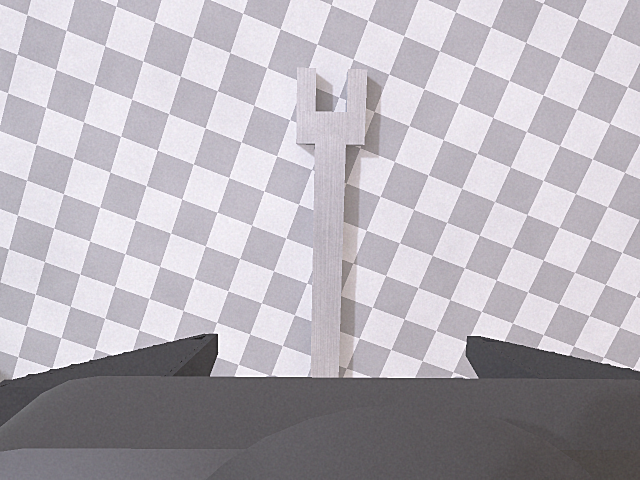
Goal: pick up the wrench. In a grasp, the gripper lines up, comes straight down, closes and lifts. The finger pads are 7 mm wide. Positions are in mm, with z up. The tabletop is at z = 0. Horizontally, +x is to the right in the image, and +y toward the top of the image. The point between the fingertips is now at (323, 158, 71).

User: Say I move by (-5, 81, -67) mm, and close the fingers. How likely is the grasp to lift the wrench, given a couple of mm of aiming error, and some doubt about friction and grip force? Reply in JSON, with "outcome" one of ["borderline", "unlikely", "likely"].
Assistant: {"outcome": "likely"}

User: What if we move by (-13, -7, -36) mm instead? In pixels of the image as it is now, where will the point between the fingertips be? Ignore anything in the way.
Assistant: (303, 322)

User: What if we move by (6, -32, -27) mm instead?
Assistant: (352, 391)

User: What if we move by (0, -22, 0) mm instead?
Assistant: (342, 409)
